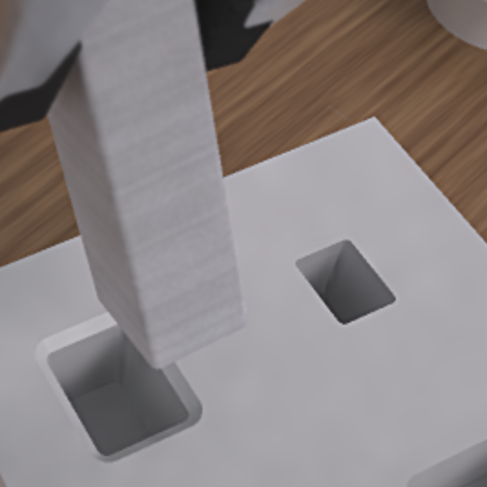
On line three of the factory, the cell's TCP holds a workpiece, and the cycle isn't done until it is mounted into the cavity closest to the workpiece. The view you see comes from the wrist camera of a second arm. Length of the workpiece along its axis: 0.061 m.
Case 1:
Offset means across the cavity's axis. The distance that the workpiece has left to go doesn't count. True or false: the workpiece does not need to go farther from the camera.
True
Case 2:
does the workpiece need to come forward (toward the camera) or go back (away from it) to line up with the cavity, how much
forward, 3.6 mm
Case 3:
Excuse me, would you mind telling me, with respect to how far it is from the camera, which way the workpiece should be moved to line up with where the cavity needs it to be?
Nearer the camera
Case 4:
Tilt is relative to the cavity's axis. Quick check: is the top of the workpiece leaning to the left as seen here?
Yes.
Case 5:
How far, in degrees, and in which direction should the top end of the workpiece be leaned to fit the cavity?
18.1° to the right
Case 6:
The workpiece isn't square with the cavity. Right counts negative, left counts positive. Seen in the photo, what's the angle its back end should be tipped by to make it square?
-18.1°
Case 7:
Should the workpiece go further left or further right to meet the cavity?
left
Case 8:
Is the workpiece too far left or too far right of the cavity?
right
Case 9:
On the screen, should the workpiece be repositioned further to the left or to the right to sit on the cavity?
It should be repositioned further to the left.
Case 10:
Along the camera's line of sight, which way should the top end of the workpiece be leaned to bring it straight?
Toward the camera
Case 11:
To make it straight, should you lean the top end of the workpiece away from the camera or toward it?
toward
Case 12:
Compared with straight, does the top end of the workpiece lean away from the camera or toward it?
away
